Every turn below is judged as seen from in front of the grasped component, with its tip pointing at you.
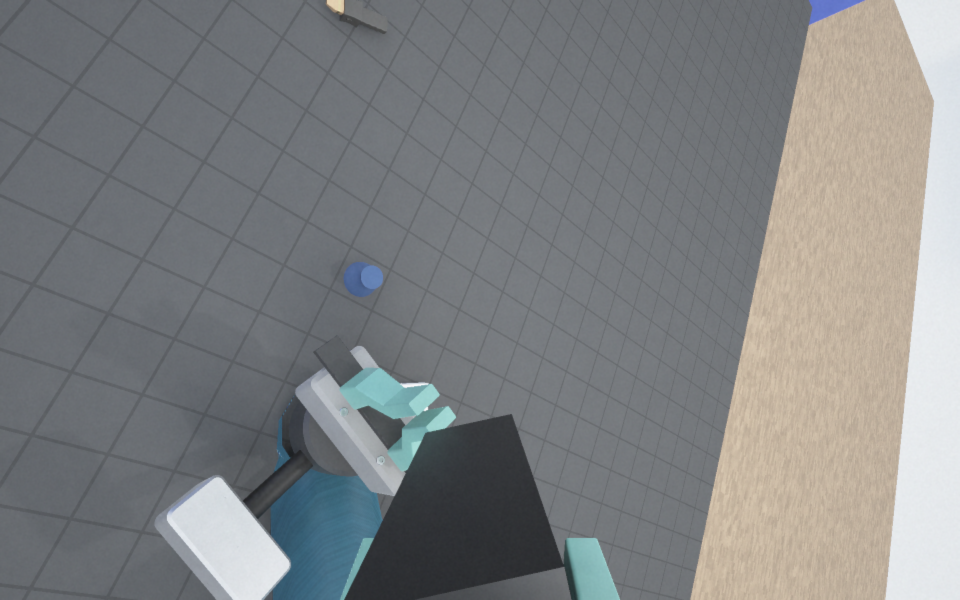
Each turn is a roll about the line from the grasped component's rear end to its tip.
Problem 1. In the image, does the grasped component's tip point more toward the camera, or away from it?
away

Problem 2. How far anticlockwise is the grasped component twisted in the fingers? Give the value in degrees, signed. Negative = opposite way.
-12
